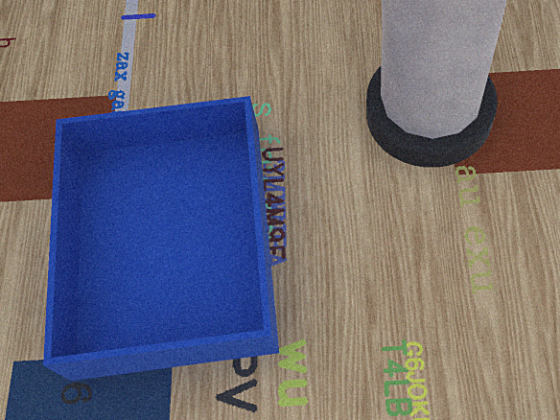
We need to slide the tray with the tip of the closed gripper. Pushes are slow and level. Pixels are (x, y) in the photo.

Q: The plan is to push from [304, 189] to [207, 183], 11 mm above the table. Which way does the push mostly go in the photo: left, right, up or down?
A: left

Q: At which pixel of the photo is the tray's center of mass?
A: [167, 237]

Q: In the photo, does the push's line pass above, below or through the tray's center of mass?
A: Above it

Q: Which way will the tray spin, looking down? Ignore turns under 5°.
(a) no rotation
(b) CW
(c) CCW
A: c
